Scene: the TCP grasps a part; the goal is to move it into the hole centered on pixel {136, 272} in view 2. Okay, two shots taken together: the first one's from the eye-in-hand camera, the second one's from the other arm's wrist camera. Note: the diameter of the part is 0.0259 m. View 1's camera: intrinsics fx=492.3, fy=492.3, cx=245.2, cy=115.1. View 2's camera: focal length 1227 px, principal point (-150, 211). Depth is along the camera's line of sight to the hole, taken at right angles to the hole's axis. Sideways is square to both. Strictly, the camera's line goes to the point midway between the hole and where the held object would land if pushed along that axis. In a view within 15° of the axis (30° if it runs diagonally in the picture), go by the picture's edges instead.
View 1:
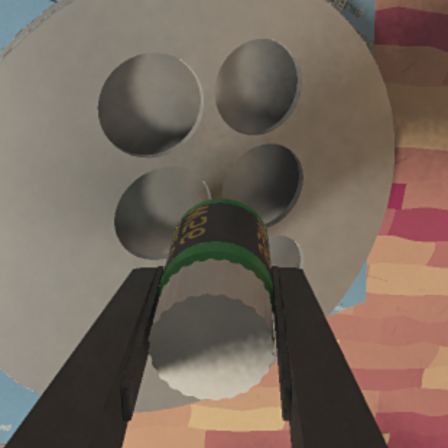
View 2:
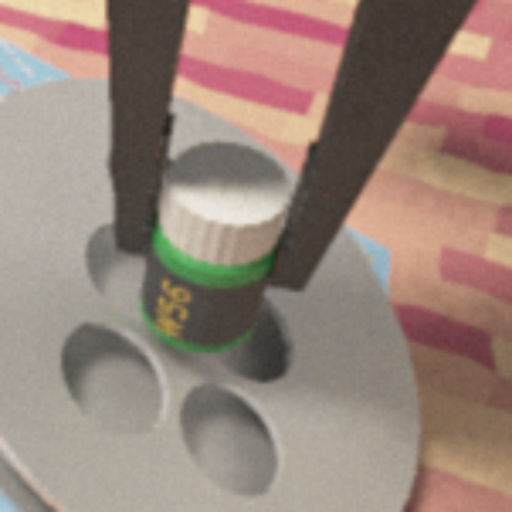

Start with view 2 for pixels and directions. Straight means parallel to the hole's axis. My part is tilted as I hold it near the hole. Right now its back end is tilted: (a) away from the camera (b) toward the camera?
b

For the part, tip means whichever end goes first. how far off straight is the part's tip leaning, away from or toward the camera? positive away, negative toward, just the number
+11°

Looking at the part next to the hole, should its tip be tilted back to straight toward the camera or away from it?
Its tip should be tilted back toward the camera.

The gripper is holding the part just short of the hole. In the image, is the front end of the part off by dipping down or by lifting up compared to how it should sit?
down

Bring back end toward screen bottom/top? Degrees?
Toward screen bottom, 24°

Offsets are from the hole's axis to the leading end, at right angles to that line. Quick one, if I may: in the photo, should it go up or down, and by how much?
Up, 16 mm
